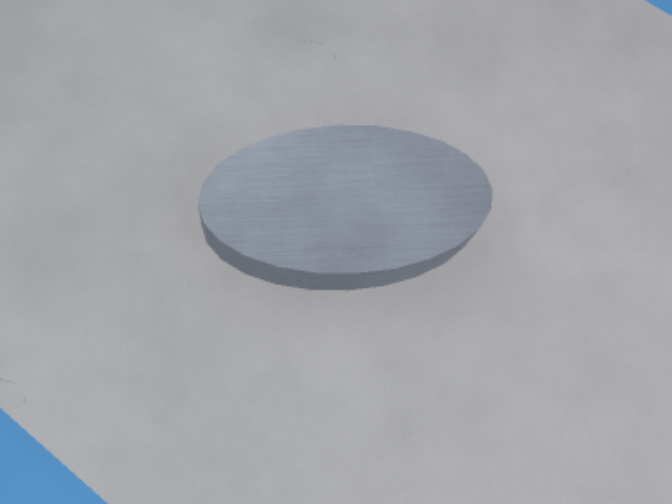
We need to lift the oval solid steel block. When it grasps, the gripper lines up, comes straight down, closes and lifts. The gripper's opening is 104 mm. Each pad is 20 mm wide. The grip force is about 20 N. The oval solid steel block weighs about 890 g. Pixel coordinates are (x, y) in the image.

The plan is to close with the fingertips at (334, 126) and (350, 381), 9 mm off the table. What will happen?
It's held firmly, and lifts cleanly.
